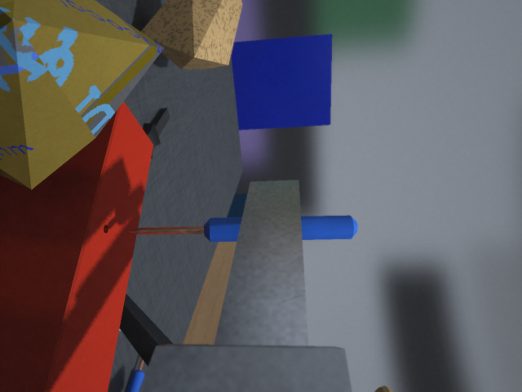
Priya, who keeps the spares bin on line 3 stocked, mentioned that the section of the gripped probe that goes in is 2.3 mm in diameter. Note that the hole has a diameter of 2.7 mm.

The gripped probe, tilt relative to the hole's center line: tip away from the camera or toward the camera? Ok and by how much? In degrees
Toward, 8 degrees
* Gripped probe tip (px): [129, 231]
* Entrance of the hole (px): [105, 228]
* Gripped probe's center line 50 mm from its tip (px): [287, 228]
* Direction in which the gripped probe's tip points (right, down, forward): [-1.00, 0.02, -0.05]
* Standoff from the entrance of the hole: 7.9 mm
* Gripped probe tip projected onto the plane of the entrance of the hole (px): [105, 232]
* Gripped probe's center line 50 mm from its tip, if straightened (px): [289, 227]
